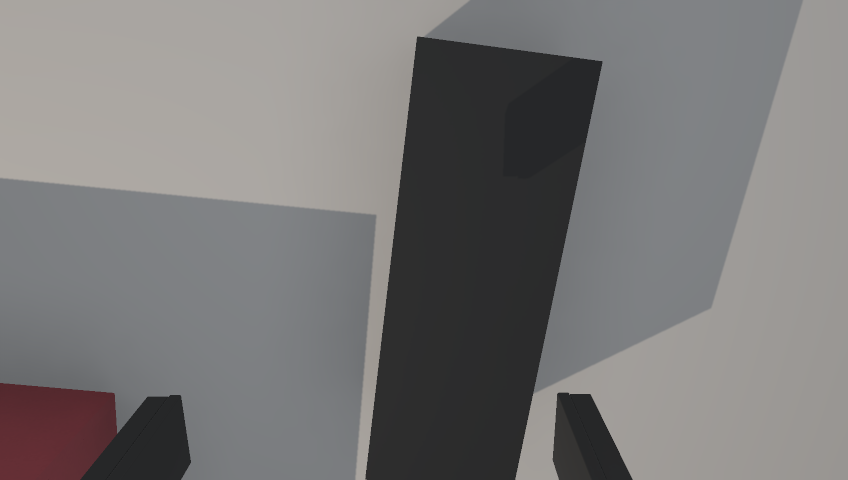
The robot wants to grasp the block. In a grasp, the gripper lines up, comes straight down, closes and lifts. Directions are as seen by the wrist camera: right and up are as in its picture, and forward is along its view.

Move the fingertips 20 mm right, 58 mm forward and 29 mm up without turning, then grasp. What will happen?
It's held firmly, and lifts cleanly.
